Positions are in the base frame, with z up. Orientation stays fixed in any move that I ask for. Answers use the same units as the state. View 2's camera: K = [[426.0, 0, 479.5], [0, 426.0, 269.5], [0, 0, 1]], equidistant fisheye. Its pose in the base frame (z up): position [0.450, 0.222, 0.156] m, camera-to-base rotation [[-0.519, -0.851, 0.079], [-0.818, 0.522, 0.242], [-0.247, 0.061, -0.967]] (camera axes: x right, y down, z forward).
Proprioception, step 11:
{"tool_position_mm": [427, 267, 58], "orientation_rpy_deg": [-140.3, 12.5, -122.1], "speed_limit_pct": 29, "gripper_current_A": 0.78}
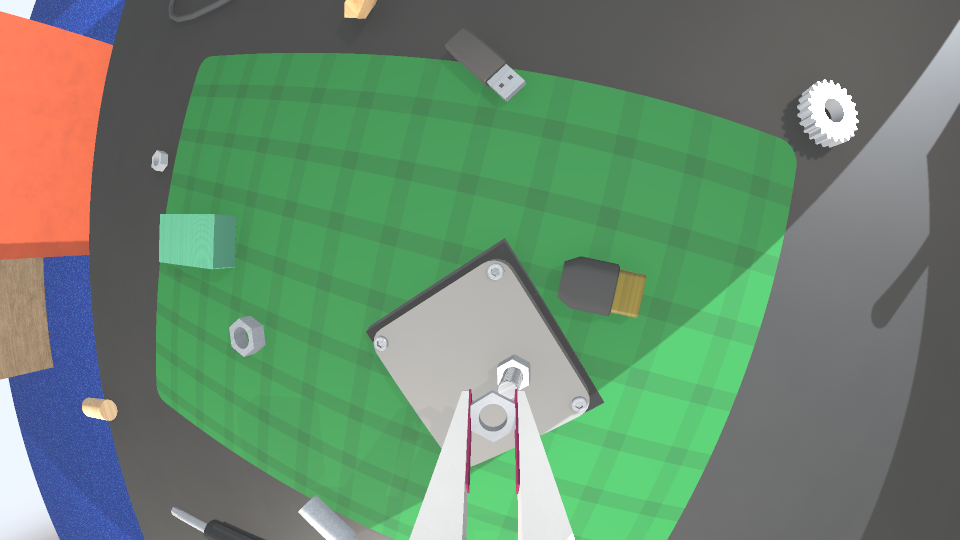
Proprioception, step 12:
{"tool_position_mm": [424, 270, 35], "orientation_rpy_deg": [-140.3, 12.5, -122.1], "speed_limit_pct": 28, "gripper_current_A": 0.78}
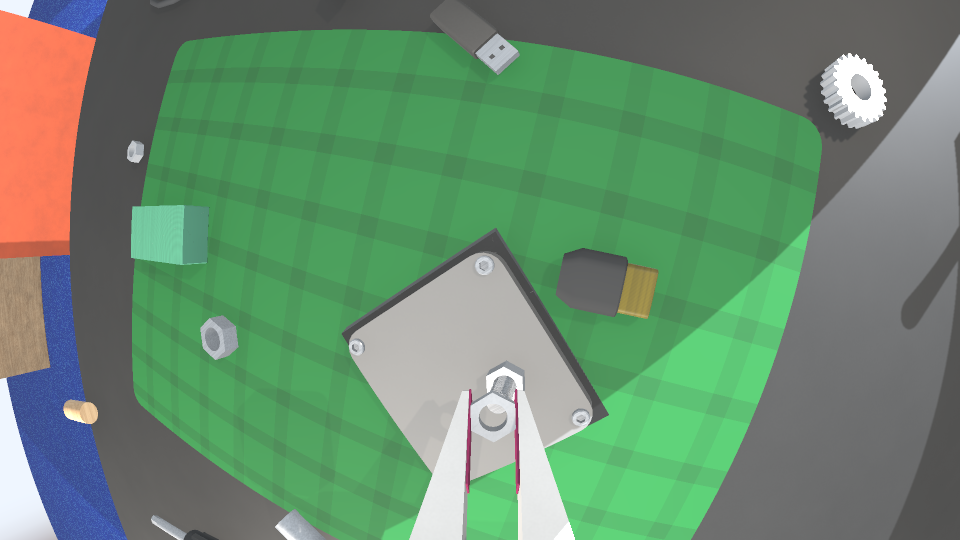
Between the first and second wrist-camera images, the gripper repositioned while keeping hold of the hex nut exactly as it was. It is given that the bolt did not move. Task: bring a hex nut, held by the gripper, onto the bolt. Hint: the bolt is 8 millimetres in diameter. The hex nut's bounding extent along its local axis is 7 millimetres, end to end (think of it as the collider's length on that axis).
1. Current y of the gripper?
270 mm

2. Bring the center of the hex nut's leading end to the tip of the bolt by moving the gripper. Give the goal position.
[425, 270, 28]

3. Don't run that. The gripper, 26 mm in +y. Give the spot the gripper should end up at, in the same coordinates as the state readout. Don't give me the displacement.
[424, 296, 35]
